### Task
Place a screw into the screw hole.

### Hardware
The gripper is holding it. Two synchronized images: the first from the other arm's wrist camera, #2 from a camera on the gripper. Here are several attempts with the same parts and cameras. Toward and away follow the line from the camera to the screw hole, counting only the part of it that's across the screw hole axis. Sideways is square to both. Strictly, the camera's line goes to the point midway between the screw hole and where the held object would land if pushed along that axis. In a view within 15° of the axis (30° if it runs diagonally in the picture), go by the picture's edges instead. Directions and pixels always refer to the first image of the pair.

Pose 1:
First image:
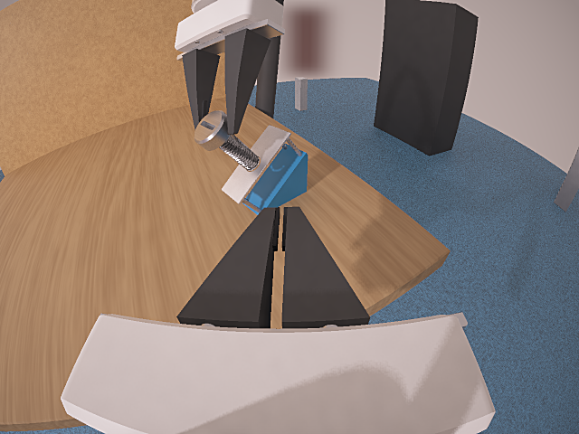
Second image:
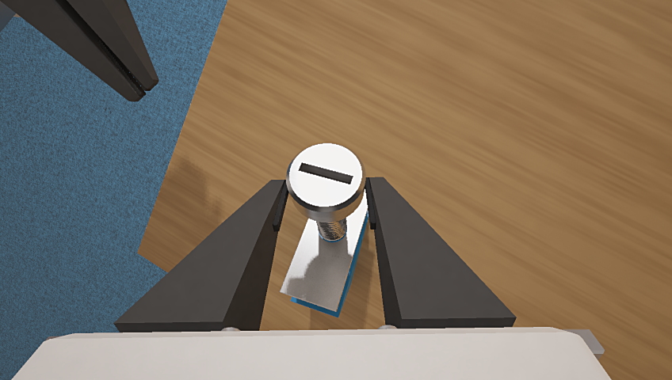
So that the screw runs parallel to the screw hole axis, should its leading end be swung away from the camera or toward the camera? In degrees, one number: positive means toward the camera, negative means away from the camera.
0
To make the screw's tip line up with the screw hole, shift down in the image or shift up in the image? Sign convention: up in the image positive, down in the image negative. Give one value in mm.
0.0
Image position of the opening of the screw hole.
(252, 163)
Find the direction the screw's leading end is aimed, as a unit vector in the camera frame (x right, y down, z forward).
[0.46, 0.34, 0.82]

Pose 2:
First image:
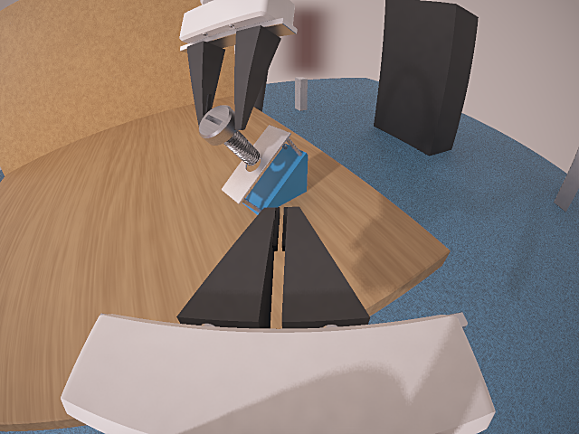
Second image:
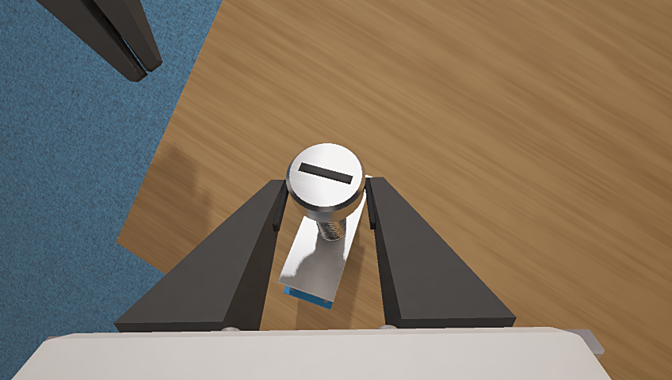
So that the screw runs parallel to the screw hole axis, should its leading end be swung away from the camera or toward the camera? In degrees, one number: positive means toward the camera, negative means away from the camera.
5
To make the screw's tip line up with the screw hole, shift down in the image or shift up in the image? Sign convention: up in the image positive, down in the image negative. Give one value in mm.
-4.4
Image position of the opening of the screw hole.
(252, 163)
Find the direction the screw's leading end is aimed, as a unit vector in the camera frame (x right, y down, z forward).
[0.38, 0.31, 0.87]

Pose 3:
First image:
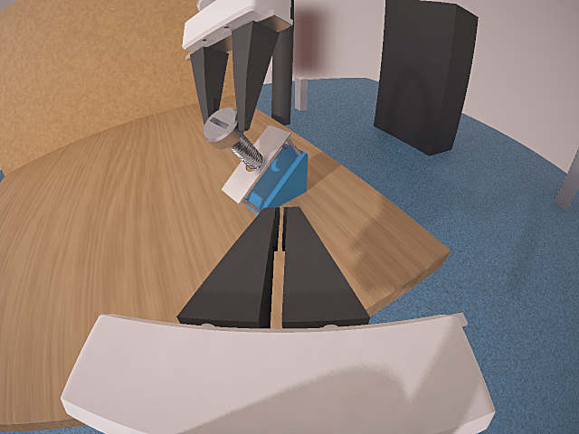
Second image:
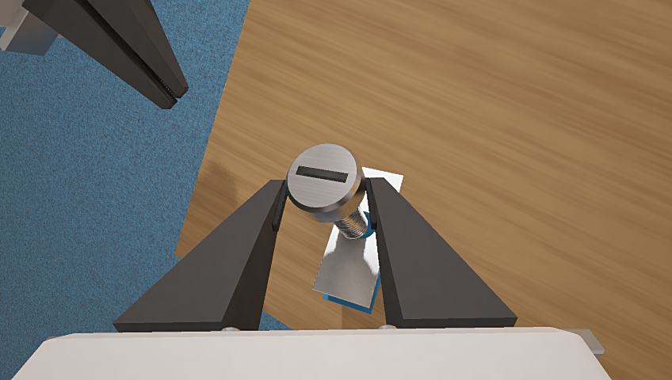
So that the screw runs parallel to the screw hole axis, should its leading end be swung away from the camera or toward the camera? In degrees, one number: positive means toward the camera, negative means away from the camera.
7
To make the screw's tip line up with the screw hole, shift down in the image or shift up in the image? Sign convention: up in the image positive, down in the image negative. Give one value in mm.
-3.4
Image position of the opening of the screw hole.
(252, 163)
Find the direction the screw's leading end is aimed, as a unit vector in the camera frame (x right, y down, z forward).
[0.34, 0.31, 0.89]

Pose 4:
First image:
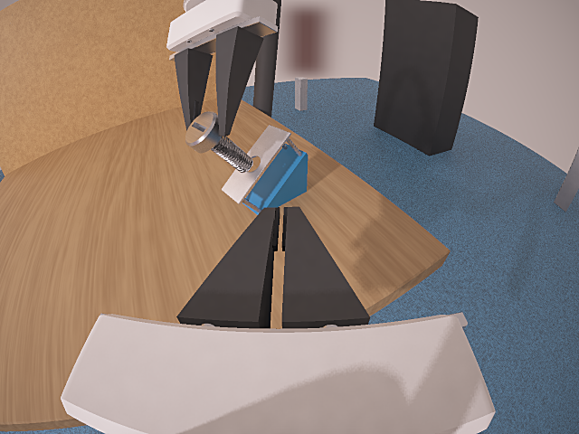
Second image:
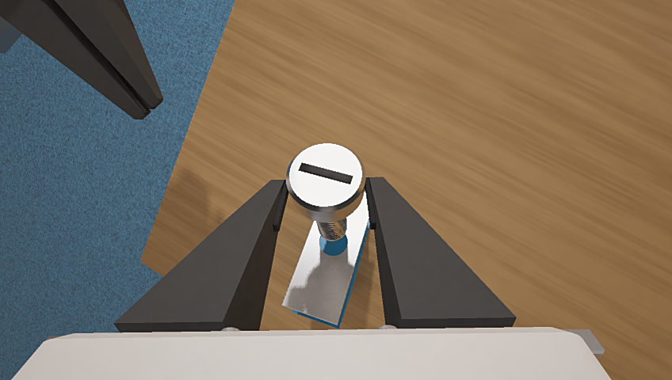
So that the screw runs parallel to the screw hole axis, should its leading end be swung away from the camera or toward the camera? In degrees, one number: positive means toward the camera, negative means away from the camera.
0
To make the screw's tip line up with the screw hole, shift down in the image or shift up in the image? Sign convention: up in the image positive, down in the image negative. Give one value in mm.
6.2
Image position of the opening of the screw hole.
(252, 163)
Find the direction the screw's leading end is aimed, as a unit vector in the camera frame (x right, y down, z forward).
[0.46, 0.33, 0.82]
